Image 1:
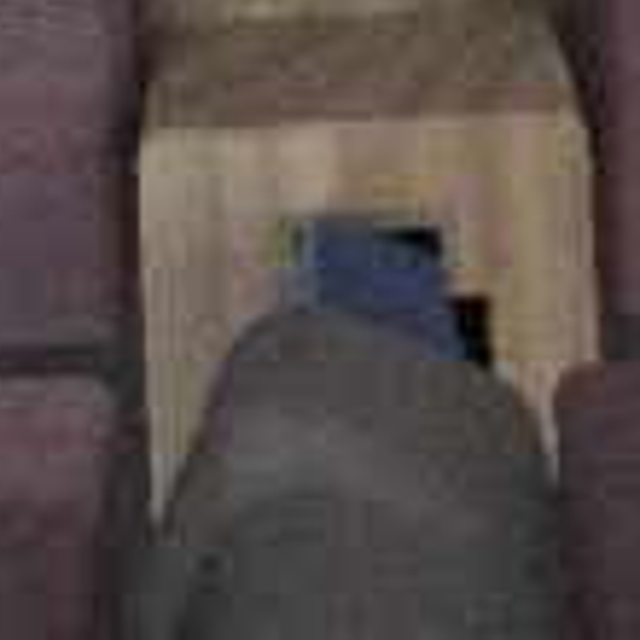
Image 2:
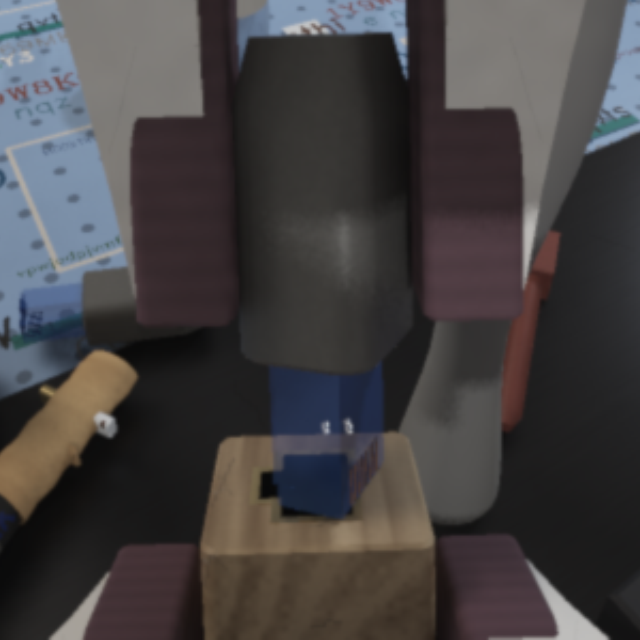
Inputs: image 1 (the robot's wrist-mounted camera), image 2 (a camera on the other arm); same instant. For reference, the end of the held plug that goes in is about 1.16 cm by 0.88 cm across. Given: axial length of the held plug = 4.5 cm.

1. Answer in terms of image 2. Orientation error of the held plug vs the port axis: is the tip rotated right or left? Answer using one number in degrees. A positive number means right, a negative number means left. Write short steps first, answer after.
Tip at (333, 484)
30 mm back along its center line: (326, 191)
If it were straight, that would be at (326, 191)
The difference has a component of 0.0 px left
At about 10.38 px/mm, that's 0.0 / 10.38 = 0.0 mm
Its tail end leans asin(0.0 / 30) = 0° that way
So: 0
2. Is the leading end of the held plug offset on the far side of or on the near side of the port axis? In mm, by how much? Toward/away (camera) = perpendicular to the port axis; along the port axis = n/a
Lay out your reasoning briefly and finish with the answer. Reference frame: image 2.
Image 2: tip at (333, 484), port at (315, 483)
Image 1: tip at (333, 347), port at (372, 356)
Let g be the gap along the axis, d the offset away from image 2's camera, and s the offset to the right in image 2
s ≈ 1.8 mm
In image 2 it looks -0.1 mm out along the axis: 0.87 g + 0.49 d - 0.01 s = -0.1
In image 1 it looks -0.5 mm out along the axis: 0.43 g + 0.9 d - 0.02 s = -0.5
Solving: g = 0.3 mm, d = -0.6 mm
So: Near side, 0.6 mm
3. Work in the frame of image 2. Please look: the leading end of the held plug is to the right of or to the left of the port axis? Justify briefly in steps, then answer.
Tip at (333, 484), port at (315, 483)
Gap along the axis ≈ 0.1 mm
Pushed straight in, it lands at (333, 485)
Its miss has a component of 17.9 px right
Scale that way ≈ 9.9 px/mm
Offset = 17.9 / 9.9 = 1.8 mm
So: Right
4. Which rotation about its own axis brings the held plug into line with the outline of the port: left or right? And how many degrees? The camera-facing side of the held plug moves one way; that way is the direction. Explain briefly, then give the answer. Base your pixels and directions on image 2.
Across its tip, its midline runs from (294, 476) to (374, 493)
Matched to the port, that would run from (289, 485) to (377, 483)
So it's rolled about 25° left
So: Right, 25°
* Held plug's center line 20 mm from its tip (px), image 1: (339, 589)
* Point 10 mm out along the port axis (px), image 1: (379, 466)
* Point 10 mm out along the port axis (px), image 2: (313, 389)
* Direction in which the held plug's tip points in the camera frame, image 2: [0.03, 0.99, 0.13]
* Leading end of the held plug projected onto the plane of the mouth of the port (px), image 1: (333, 345)
